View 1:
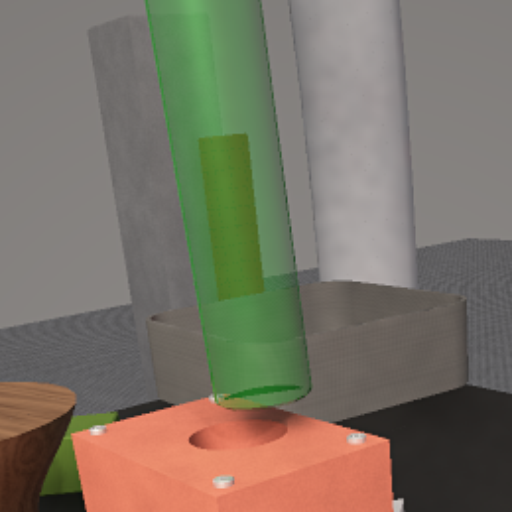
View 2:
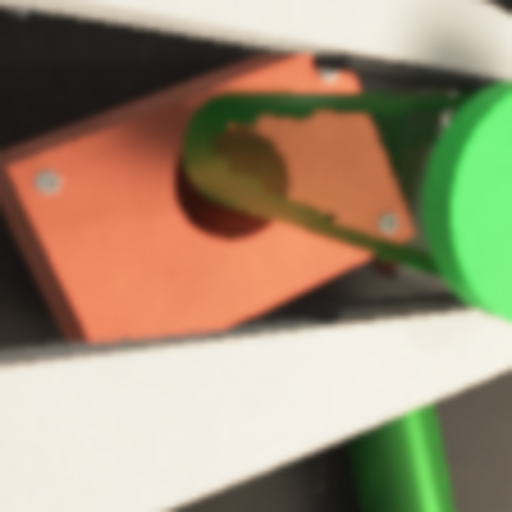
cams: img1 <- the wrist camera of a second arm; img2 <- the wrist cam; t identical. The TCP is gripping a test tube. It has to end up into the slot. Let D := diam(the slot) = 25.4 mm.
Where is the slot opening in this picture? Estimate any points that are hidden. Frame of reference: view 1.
x=238, y=434
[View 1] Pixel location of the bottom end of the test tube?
x=264, y=397
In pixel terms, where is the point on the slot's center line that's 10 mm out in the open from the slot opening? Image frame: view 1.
x=233, y=396
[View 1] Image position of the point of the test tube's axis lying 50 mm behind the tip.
x=232, y=188
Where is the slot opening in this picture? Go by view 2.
x=232, y=183
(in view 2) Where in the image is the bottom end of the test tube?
x=241, y=147
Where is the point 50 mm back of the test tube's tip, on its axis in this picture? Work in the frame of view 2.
x=322, y=162
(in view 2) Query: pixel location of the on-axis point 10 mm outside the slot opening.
x=246, y=185
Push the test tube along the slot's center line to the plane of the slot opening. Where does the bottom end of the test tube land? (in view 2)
x=230, y=147
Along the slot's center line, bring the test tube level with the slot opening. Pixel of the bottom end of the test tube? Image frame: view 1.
x=267, y=429
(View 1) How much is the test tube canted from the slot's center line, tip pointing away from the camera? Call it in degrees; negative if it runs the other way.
0
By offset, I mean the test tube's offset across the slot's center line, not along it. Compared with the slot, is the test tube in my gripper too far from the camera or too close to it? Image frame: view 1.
It's too far from the camera.
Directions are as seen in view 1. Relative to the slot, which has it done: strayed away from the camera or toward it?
away
